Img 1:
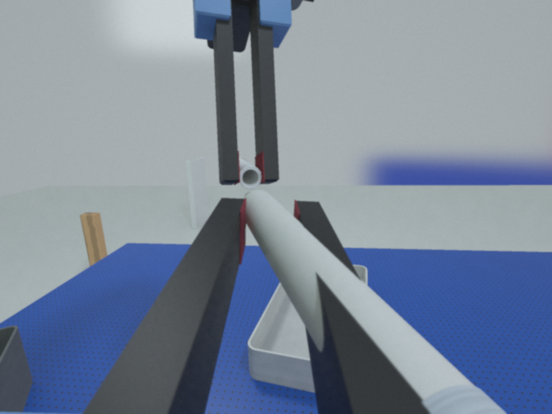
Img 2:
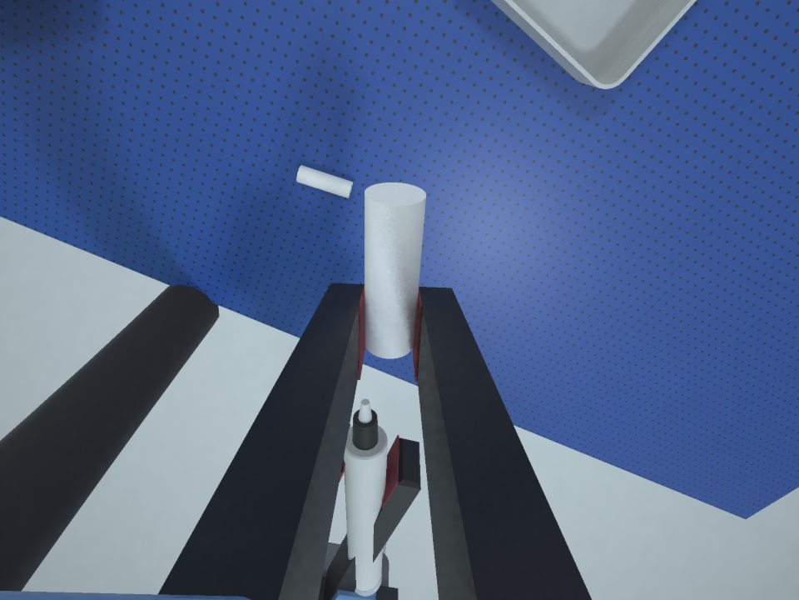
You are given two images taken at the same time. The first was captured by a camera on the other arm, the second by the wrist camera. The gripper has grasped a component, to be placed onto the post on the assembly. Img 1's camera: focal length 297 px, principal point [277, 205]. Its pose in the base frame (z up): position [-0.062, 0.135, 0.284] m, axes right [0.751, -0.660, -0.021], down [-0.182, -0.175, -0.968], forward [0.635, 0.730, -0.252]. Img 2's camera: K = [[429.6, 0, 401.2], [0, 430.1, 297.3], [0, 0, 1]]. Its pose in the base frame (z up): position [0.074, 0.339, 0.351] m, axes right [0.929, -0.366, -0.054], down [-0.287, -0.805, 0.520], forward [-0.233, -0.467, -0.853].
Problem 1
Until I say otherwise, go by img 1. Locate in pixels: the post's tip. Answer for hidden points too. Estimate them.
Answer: [248, 195]

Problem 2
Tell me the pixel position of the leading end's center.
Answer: [250, 177]

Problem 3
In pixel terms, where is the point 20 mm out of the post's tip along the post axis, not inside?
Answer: [241, 186]

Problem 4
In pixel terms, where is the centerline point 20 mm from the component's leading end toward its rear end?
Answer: [244, 171]

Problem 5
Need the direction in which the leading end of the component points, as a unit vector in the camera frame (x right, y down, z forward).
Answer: [0.29, 0.29, -0.91]

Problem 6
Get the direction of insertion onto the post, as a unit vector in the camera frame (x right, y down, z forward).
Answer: [0.29, 0.29, -0.91]

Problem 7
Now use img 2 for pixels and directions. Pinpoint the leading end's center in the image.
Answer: [389, 342]

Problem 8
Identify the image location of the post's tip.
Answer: [365, 401]

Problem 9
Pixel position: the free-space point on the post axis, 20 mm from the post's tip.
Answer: [365, 355]

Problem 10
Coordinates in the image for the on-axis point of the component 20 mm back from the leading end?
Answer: [391, 282]

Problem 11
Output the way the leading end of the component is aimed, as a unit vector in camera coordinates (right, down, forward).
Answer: [-0.05, 0.82, 0.57]

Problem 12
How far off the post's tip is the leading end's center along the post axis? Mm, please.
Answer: 28.0 mm

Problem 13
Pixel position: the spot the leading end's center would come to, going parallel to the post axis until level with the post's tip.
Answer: [386, 410]

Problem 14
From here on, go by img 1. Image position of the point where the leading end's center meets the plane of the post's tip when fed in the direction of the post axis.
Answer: [262, 188]

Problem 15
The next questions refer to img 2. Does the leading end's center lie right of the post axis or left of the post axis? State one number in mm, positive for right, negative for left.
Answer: 6.8

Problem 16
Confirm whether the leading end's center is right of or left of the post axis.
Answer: right

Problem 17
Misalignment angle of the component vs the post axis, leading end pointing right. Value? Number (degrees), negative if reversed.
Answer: 0.0

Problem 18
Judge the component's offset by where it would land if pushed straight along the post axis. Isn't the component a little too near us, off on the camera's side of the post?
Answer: Yes

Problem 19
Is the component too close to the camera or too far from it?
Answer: Too close
